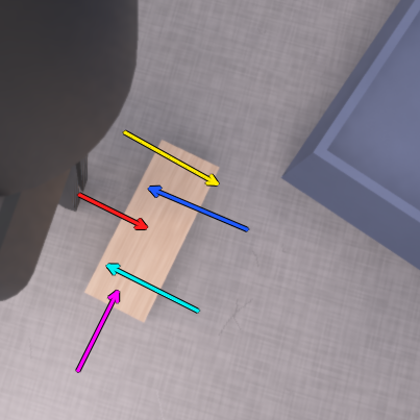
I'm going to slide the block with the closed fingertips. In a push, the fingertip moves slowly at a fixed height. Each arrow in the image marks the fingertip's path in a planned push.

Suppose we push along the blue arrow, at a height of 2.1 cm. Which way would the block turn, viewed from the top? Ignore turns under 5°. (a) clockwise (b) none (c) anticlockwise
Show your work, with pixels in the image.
The push goes from [246, 229] to [150, 188].
In the image, it goes mostly left.
The center of mass is at [152, 232].
The push's line passes above the center of mass.
Pushing left, above the center of mass, turns it counterclockwise.
Answer: c
